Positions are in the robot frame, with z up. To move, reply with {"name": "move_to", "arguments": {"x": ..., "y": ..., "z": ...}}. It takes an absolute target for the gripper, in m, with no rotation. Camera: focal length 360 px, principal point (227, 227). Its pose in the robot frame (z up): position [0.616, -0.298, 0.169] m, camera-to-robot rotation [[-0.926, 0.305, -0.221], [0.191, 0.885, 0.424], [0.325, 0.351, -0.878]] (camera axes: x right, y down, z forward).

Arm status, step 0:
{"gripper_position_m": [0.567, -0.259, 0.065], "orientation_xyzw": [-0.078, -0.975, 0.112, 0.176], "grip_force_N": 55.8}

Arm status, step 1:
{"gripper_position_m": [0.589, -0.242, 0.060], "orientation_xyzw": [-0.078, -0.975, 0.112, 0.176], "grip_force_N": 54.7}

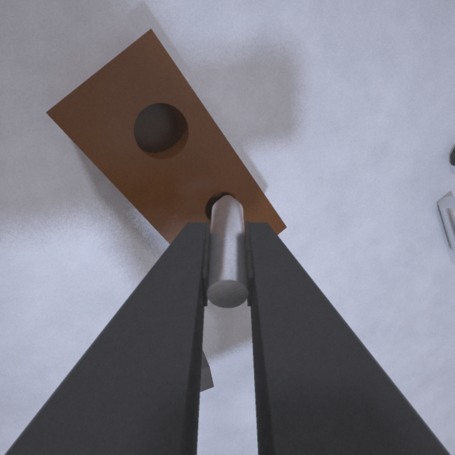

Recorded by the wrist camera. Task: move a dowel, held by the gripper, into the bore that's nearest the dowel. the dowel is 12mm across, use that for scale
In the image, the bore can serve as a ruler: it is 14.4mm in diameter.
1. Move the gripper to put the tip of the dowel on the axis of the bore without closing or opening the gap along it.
{"name": "move_to", "arguments": {"x": 0.590, "y": -0.236, "z": 0.060}}
